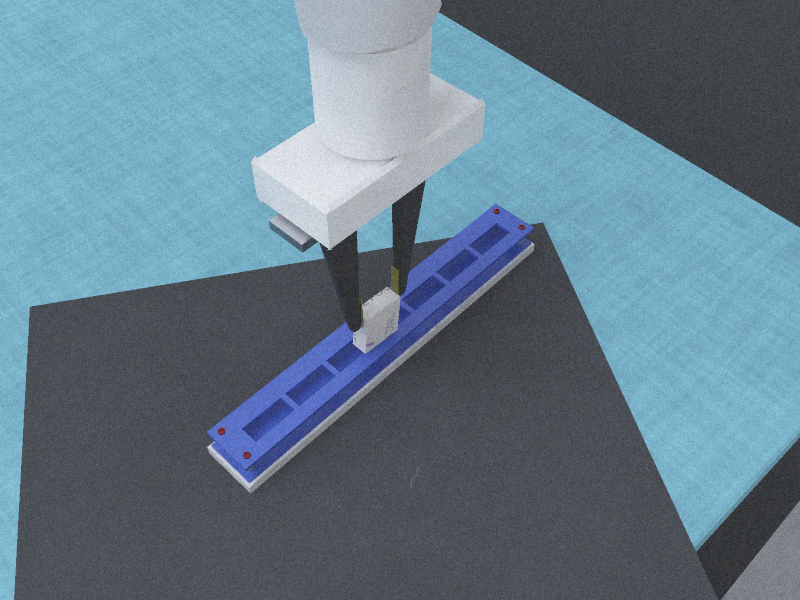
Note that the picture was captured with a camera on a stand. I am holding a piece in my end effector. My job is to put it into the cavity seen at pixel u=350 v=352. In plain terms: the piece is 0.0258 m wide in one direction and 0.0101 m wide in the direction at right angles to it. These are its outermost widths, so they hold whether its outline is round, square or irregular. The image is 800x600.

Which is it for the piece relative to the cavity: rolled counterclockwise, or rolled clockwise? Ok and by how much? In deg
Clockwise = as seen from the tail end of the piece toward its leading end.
0.3° counterclockwise
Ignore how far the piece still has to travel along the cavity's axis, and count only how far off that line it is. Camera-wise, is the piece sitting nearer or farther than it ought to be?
farther
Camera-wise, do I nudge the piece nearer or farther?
nearer
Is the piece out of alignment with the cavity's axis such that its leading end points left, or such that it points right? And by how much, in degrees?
3.5° left
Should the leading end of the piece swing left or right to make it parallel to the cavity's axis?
right
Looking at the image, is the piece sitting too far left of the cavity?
No
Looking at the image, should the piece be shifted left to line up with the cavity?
Yes
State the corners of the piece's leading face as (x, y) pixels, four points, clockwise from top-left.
(353, 344), (384, 321), (396, 330), (365, 353)
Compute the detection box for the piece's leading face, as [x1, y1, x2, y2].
[353, 321, 396, 353]
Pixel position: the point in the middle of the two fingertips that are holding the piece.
(377, 310)
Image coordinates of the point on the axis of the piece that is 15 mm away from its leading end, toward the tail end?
(376, 319)
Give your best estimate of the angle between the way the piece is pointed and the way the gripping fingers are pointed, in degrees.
4.7
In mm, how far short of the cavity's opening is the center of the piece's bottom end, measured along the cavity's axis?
1.7 mm
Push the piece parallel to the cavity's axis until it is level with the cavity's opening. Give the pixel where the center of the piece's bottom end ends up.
(375, 339)
